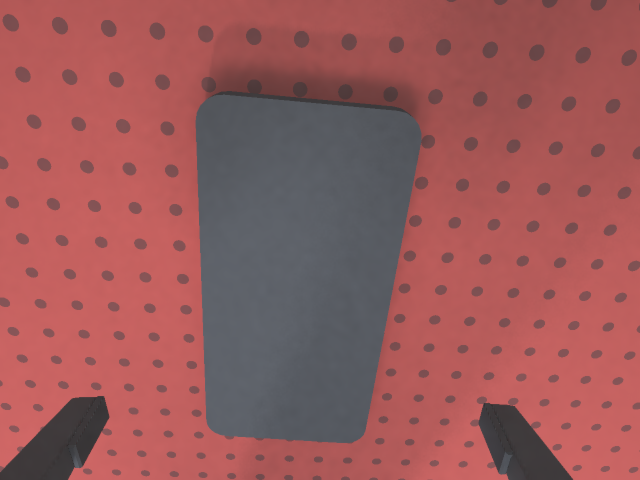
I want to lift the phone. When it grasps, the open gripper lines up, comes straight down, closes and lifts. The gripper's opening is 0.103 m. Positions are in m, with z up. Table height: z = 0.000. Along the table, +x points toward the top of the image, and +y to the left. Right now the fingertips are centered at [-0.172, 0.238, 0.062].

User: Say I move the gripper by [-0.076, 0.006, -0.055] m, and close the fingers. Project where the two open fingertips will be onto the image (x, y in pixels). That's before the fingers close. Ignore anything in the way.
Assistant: [181, 431] and [400, 435]

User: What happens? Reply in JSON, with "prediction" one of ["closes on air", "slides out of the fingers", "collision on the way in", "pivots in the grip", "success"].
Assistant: {"prediction": "slides out of the fingers"}

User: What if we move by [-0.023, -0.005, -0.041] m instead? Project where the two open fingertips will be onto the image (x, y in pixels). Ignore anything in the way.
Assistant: [180, 365] and [447, 370]

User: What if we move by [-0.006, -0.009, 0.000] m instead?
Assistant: [144, 421] and [508, 427]

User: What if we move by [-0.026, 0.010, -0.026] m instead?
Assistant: [128, 402] and [417, 407]

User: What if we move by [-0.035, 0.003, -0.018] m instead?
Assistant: [142, 438] and [437, 443]

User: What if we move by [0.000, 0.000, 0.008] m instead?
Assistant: [93, 431] and [491, 438]

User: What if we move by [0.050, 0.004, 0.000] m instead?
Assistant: [42, 241] and [500, 252]

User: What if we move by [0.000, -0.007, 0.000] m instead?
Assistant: [134, 405] and [506, 412]
